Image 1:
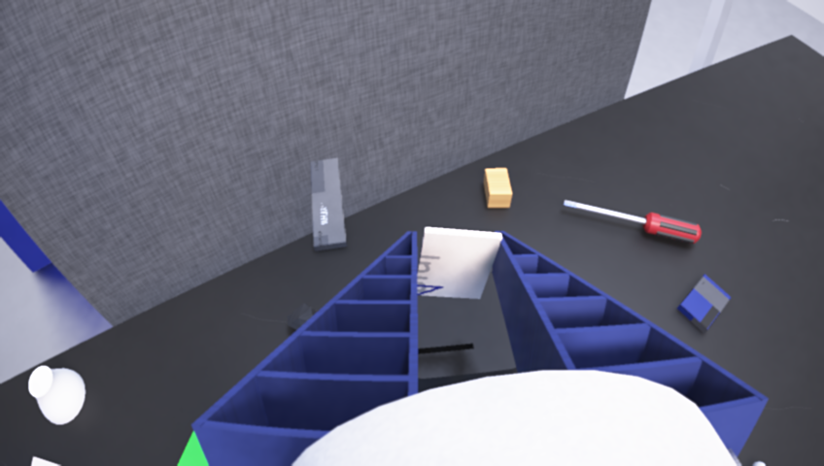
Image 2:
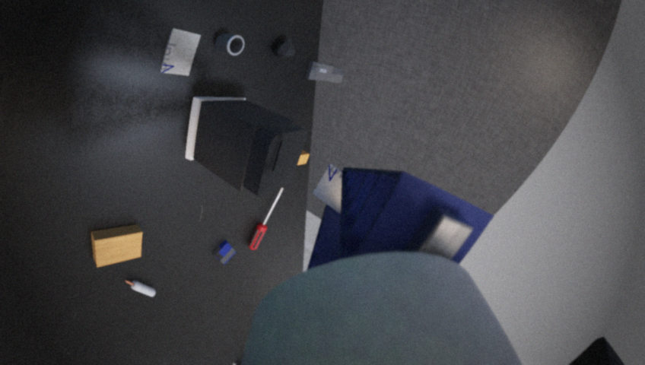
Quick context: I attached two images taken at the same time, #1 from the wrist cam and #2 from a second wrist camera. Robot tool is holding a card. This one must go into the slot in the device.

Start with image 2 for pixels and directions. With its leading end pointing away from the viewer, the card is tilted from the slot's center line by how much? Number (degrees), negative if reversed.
-2
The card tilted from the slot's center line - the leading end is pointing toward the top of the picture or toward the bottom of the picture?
Up
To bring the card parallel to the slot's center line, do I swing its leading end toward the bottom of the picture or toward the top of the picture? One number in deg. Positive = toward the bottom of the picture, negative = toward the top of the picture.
+8
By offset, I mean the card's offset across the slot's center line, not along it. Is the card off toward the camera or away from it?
away
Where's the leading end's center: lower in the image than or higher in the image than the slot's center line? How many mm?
Higher, 0.4 mm
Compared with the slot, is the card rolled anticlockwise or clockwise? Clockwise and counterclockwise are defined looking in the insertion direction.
Clockwise
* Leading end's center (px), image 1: (446, 294)
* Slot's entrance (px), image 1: (444, 348)
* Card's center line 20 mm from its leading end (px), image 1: (457, 258)
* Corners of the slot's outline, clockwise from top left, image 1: (414, 348), (473, 343), (474, 348), (415, 354)
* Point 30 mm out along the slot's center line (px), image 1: (446, 307)
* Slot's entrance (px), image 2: (277, 156)
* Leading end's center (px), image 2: (321, 178)
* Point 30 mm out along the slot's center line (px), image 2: (313, 175)
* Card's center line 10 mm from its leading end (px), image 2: (333, 187)
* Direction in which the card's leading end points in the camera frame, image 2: [-0.79, -0.57, 0.20]
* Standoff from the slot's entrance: 36.0 mm
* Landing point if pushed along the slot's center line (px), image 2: (277, 155)
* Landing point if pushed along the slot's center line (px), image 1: (444, 346)
